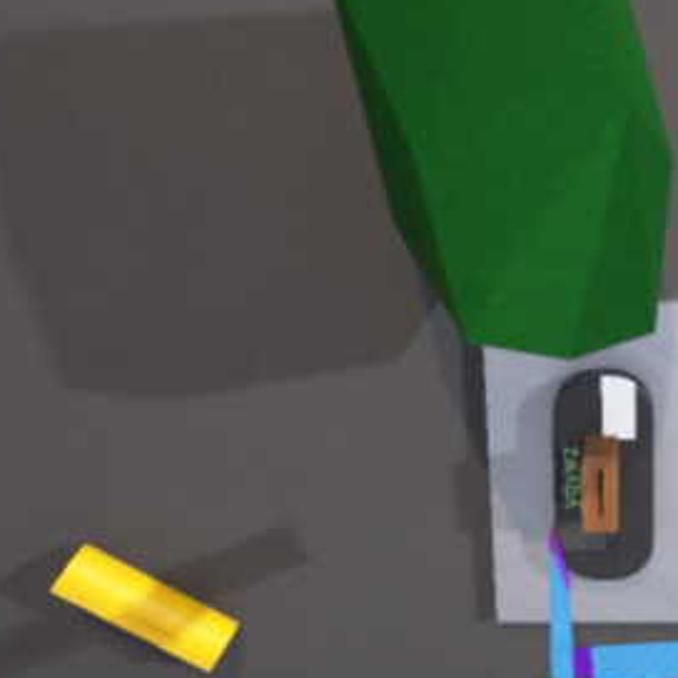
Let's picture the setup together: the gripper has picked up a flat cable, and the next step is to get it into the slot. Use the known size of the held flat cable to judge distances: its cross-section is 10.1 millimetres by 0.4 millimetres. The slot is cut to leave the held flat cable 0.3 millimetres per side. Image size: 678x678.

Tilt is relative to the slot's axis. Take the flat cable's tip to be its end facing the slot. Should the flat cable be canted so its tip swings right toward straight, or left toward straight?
Right
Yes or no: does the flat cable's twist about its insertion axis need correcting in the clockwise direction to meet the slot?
Yes
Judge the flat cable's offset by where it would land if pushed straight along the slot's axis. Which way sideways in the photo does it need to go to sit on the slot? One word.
right
